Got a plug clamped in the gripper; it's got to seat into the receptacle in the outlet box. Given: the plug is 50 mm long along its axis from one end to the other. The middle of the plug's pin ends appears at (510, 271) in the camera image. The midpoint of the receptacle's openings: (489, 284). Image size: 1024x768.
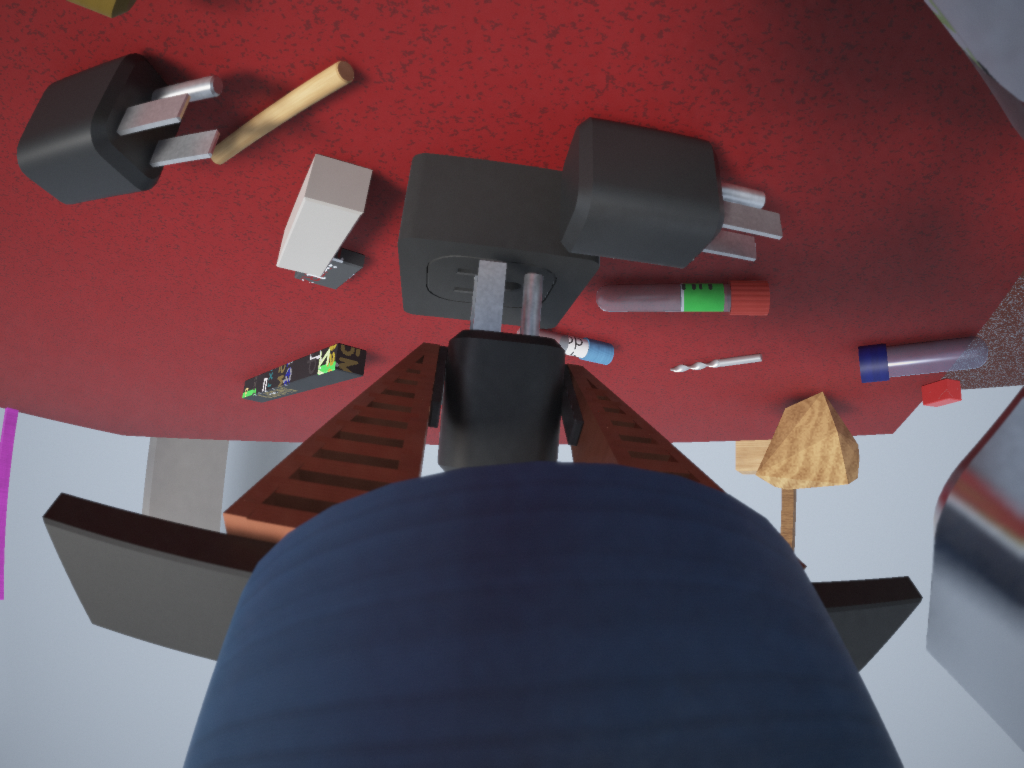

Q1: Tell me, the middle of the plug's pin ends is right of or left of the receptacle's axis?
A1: right

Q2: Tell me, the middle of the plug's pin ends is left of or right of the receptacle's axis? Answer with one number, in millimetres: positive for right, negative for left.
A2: 5.3

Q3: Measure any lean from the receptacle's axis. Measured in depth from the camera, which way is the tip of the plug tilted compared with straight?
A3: Toward the camera

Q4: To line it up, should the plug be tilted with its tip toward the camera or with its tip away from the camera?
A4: Tilt it 7° with its tip away from the camera.

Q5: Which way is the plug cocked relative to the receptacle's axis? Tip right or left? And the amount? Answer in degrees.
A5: 0 deg

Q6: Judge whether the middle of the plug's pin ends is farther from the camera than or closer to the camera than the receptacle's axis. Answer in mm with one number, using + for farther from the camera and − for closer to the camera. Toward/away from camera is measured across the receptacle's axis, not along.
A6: -15.1

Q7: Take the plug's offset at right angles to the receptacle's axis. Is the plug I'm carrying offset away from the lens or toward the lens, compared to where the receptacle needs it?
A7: It's offset toward the lens.

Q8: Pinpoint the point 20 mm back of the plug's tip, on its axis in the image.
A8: (503, 351)

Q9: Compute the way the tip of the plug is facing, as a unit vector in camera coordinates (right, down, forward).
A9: [0.08, -0.99, 0.10]

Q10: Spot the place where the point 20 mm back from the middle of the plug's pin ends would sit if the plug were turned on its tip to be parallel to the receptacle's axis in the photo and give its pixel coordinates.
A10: (504, 348)

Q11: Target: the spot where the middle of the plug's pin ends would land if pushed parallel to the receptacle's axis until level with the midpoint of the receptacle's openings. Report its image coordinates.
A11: (511, 262)
